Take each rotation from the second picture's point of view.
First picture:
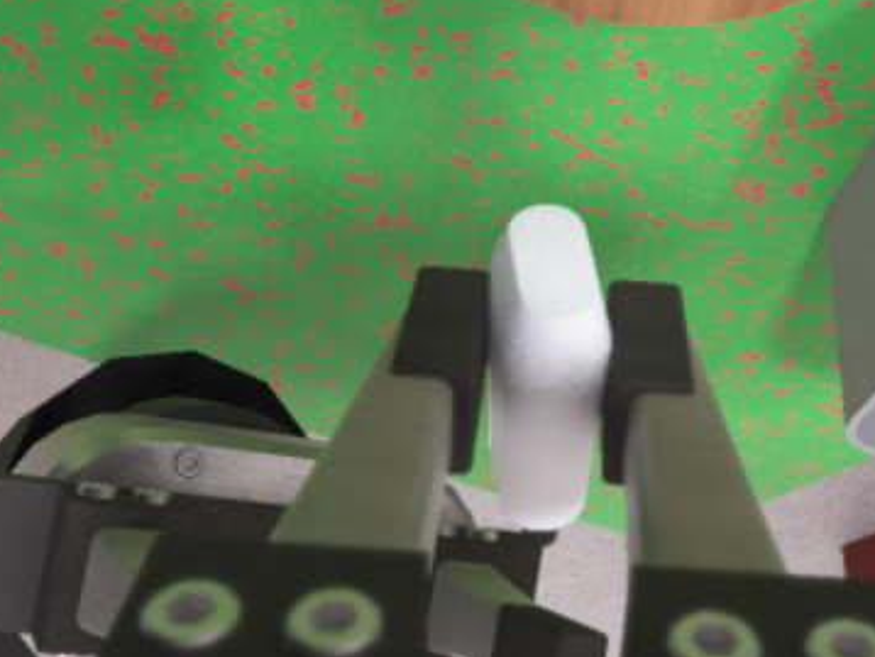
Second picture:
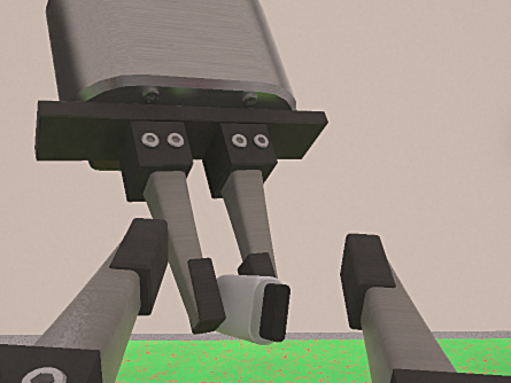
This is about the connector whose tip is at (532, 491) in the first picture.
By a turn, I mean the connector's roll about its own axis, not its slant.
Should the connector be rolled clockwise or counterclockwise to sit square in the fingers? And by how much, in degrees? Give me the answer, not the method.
Counterclockwise, 13°

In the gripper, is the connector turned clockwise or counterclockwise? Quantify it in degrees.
Clockwise, 13°
